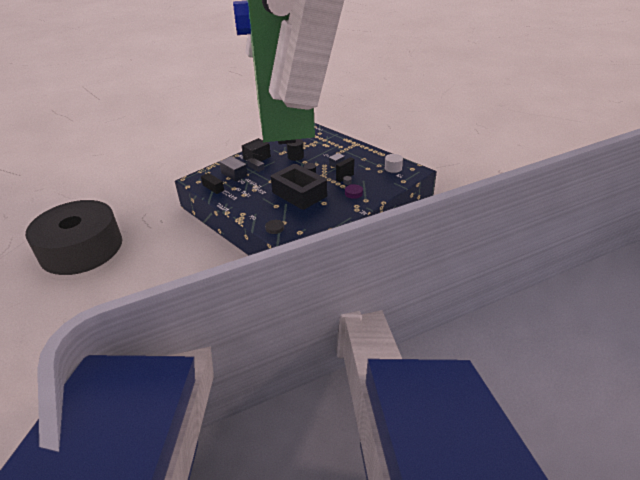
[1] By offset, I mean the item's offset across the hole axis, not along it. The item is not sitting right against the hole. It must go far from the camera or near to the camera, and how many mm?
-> Far from the camera, by 3 mm.

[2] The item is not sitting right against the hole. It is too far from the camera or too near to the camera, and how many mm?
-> Too near to the camera, by 3 mm.

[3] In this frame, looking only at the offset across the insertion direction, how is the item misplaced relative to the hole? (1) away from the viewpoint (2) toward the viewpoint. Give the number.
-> 2

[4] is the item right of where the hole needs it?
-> no

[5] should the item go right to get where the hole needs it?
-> yes

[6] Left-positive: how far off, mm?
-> 4 mm

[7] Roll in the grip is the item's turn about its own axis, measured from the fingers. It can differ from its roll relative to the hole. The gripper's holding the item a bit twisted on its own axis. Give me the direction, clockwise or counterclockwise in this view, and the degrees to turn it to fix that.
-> Counterclockwise, 8°

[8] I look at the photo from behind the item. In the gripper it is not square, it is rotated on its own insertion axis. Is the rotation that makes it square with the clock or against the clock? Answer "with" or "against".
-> against

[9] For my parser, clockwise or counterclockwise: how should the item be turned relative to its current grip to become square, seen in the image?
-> counterclockwise

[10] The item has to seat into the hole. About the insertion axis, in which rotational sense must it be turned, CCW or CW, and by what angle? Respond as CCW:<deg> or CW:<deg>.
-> CCW:35

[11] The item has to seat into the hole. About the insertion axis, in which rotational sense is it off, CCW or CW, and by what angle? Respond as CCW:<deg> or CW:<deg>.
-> CW:35
